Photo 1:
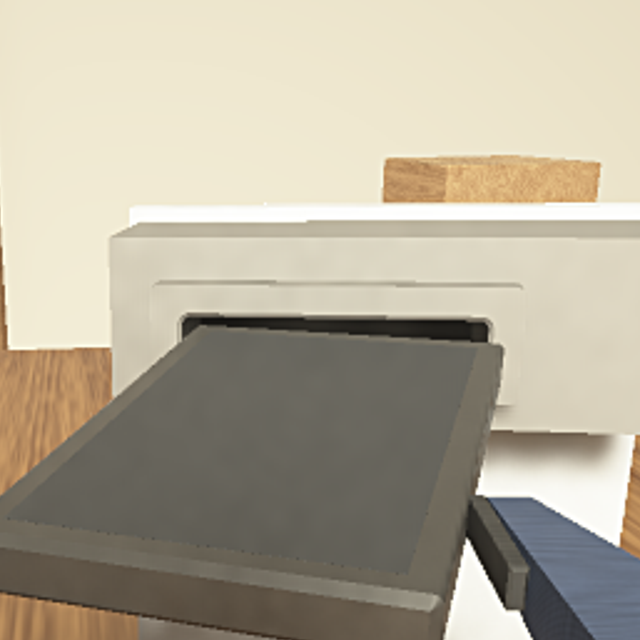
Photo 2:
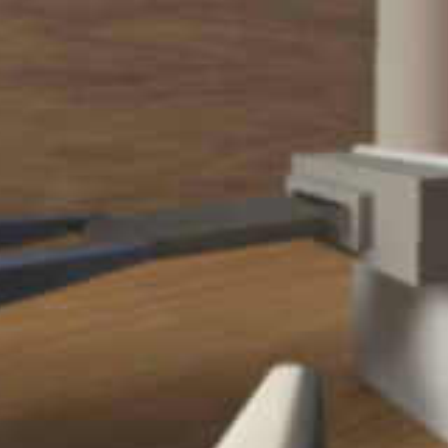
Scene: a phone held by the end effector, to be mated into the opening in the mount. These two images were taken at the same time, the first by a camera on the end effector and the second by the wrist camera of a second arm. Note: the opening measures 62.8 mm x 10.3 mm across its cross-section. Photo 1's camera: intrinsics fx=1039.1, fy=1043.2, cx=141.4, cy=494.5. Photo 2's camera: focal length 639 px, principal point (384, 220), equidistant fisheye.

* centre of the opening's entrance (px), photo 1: (330, 344)
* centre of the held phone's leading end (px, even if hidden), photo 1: (342, 354)
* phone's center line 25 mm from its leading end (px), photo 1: (315, 394)
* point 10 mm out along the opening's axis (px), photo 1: (329, 354)
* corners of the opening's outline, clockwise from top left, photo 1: (181, 317), (490, 321), (485, 372), (181, 364)
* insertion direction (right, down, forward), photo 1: [0.19, -0.34, 0.92]
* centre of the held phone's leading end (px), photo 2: (309, 212)
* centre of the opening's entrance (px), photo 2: (318, 208)
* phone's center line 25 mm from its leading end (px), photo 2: (253, 220)
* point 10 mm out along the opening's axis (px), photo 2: (298, 210)
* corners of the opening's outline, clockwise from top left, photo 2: (292, 189), (351, 207), (351, 232), (292, 209)
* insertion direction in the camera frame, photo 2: [0.86, -0.08, 0.50]
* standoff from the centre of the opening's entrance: 5.8 mm
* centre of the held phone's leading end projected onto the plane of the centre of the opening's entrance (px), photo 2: (321, 211)
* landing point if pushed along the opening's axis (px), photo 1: (343, 348)
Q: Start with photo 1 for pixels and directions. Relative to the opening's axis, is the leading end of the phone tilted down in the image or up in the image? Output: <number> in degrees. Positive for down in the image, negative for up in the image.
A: -5
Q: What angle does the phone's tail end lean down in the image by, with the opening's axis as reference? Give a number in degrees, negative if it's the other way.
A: 5
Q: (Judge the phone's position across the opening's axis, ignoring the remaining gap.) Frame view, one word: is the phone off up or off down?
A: down
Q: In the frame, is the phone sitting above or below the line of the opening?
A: Below
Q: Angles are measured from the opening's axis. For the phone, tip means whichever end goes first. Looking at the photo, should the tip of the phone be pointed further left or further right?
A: It should be pointed further left.
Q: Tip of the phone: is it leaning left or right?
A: Right.
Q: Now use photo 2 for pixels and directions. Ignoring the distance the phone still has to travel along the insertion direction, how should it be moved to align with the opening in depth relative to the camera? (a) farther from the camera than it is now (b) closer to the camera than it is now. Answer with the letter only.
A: a
